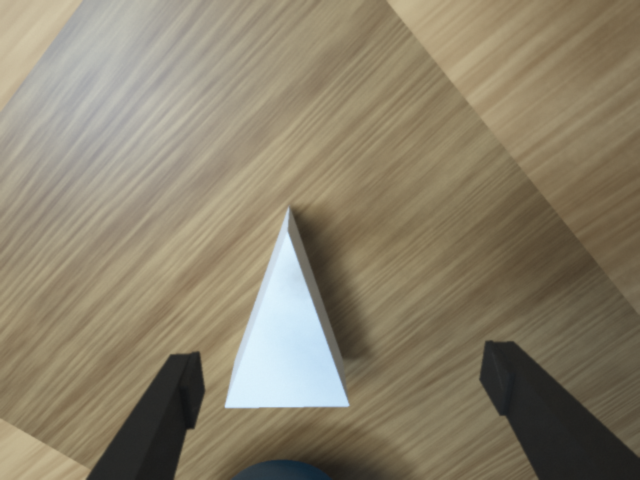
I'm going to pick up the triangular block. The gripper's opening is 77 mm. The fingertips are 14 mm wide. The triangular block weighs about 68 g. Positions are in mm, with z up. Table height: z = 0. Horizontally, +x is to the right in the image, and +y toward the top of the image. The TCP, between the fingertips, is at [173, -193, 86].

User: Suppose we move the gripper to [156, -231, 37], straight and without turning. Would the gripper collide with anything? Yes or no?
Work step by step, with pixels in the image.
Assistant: Path of the gripper's tip: [343, 365] to [289, 363]
Height above the table: 86 mm to 37 mm
Nothing is in the way.
Answer: No
